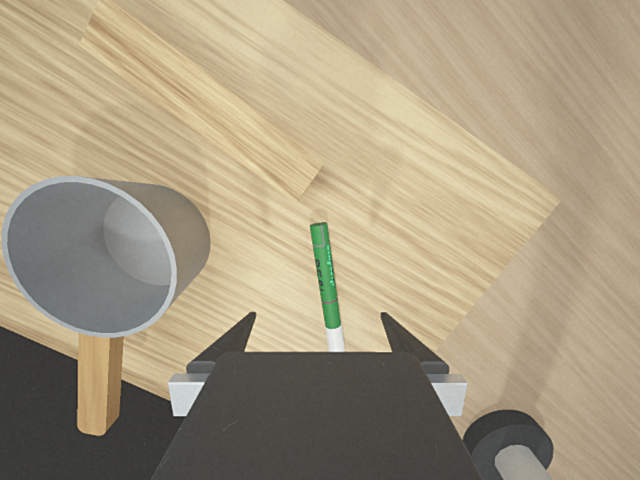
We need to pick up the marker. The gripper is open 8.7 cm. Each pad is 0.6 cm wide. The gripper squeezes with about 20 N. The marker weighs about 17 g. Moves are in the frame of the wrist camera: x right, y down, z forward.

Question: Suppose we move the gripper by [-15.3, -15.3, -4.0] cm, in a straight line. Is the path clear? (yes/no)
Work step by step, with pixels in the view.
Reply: Path of the gripper's tip: [318, 314] to [34, 53]
Height above the table: 6.6 cm to 6.6 cm
After 6.6 cm, a finger hits the pan at [173, 253].
Answer: no

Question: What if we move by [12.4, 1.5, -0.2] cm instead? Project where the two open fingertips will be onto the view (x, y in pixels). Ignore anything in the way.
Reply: [434, 337] and [559, 337]

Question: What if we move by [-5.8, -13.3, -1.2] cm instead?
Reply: [162, 115] and [295, 116]

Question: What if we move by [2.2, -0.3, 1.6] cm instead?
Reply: [290, 304] and [403, 304]

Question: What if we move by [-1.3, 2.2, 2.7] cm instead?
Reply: [249, 331] and [356, 331]
